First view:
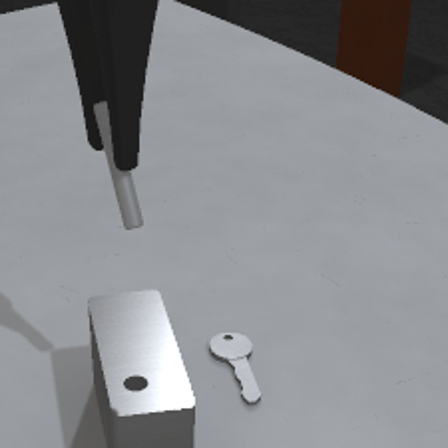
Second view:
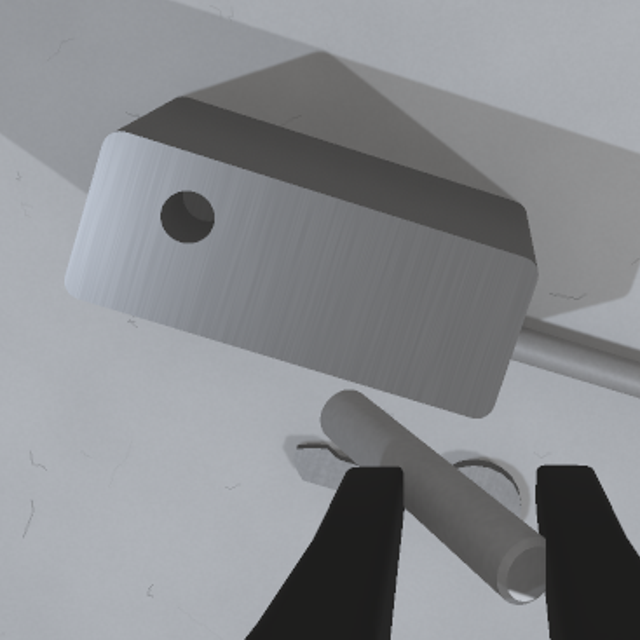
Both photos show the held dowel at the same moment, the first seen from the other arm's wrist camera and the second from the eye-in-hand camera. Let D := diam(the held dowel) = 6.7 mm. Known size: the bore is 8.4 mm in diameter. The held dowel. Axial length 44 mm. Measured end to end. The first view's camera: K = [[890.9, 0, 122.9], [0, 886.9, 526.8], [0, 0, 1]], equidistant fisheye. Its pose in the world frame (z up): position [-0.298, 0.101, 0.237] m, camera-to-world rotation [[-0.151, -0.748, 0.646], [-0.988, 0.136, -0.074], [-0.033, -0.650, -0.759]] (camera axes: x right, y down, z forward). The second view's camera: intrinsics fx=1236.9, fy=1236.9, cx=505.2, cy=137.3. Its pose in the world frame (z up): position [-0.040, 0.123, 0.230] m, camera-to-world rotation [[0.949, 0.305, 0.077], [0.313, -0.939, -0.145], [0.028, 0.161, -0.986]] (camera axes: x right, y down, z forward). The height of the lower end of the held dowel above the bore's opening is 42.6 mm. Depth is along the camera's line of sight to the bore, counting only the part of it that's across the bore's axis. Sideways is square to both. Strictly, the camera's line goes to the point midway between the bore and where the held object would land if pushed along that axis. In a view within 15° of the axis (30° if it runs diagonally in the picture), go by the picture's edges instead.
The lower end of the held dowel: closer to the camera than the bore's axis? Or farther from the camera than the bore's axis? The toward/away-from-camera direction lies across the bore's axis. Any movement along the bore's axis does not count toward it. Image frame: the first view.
Farther
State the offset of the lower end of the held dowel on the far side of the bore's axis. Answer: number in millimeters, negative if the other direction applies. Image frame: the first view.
32.0
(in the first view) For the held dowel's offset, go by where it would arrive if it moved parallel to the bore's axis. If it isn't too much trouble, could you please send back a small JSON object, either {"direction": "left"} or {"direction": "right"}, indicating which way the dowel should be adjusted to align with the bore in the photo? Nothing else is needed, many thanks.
{"direction": "left"}
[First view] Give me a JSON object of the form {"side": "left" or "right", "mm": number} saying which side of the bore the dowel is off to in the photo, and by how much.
{"side": "right", "mm": 1.1}
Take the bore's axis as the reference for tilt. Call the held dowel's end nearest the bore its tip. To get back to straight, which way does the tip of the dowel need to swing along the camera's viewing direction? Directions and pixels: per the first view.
Away from the camera
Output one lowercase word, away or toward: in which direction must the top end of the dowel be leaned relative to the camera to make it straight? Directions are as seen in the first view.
toward
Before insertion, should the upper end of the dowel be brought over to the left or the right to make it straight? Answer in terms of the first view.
right
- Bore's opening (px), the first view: (135, 383)
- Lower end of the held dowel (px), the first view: (134, 227)
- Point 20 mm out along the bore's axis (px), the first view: (134, 336)
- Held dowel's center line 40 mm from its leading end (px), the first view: (105, 114)
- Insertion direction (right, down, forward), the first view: [0.03, 0.65, 0.76]
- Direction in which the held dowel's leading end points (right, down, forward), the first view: [0.24, 0.89, 0.38]
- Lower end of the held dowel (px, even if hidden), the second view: (343, 413)
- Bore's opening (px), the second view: (187, 217)
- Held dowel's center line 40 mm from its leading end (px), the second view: (507, 553)
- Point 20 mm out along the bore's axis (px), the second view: (155, 249)
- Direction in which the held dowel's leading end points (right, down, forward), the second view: [-0.51, -0.15, 0.85]
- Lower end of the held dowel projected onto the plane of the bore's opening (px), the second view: (370, 310)
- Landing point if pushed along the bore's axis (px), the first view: (137, 327)
